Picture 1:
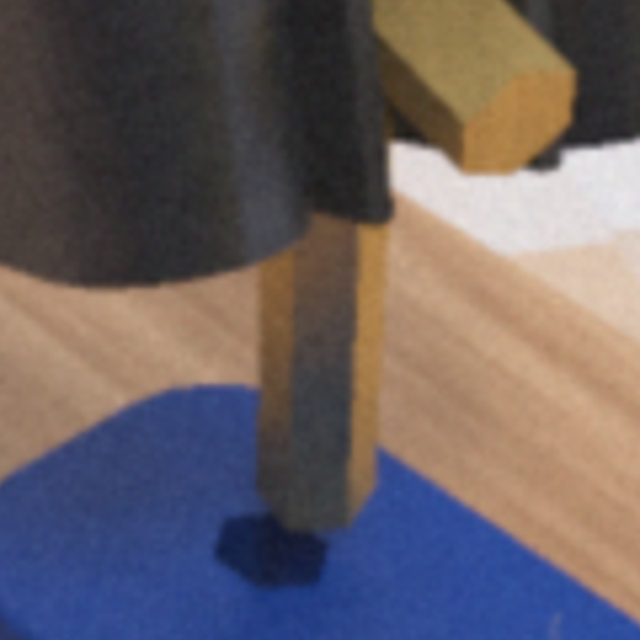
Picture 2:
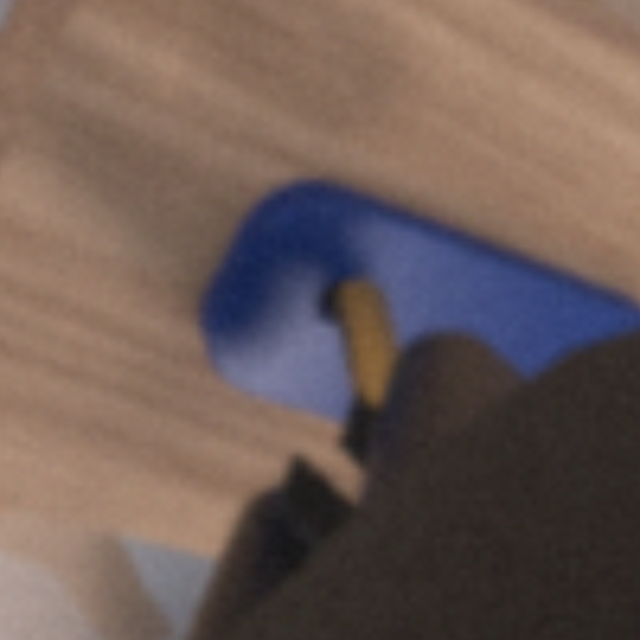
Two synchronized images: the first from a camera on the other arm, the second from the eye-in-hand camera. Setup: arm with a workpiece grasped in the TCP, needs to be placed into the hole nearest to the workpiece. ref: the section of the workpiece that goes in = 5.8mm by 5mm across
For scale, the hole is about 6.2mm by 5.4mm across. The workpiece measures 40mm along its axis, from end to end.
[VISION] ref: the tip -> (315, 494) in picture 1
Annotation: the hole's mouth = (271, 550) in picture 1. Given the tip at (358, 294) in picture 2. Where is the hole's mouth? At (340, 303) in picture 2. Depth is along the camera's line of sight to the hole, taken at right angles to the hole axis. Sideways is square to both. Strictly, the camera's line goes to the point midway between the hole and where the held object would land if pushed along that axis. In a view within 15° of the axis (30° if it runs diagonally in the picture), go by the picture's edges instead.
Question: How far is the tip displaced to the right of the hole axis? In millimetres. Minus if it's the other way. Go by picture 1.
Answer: 1.4
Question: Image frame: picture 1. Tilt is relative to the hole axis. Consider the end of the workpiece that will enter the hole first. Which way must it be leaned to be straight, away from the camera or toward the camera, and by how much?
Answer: Toward the camera, 13°
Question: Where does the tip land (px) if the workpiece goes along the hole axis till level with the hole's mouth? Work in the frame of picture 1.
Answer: (305, 530)
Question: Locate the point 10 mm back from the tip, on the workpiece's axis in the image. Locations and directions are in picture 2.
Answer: (374, 362)
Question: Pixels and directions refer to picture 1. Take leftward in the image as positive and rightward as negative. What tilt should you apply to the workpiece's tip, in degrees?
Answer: 8°
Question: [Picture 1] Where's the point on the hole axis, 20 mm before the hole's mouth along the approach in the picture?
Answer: (351, 228)
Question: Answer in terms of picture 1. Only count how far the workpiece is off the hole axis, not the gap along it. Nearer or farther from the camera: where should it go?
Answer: nearer
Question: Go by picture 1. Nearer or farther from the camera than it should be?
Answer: farther
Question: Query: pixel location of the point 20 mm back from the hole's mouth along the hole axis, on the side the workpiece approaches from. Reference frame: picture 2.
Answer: (397, 404)
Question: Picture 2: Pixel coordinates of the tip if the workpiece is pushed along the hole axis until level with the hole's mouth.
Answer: (352, 283)
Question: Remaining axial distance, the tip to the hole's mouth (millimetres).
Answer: 2.4 mm
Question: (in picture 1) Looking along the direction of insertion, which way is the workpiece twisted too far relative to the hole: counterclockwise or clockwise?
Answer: clockwise
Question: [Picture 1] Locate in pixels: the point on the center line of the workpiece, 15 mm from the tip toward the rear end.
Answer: (321, 293)
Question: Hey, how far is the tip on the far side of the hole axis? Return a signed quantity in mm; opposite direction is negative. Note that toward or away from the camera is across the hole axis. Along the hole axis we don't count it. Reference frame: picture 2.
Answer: -1.4
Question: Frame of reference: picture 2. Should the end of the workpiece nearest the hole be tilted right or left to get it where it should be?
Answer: left
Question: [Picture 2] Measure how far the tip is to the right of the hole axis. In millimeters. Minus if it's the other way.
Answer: 2.1
